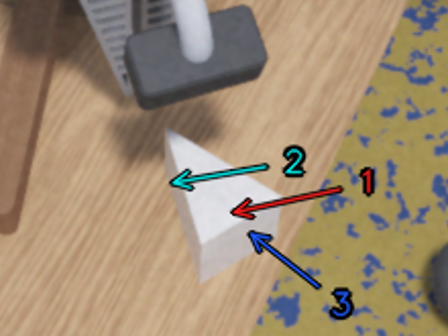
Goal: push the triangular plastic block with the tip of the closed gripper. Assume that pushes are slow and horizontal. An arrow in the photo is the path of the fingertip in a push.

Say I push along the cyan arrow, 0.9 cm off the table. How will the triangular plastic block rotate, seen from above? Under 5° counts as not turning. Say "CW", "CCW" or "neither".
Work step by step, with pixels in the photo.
The push goes from [265, 166] to [173, 182].
In the photo, it goes mostly left.
The center of mass is at [214, 209]. Projected to the push's height, it's at [213, 220].
The push's line passes above the center of mass.
Pushing left, above the center of mass, turns it counterclockwise.
Answer: CCW
